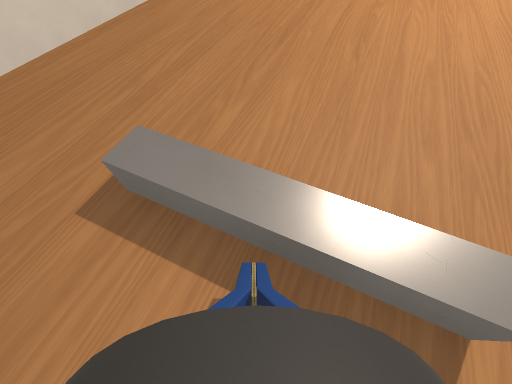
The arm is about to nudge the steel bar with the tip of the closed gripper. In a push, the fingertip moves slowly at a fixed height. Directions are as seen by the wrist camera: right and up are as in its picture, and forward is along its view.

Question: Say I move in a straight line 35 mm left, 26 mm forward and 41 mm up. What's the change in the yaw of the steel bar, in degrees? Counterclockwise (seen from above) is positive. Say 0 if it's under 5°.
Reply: -9
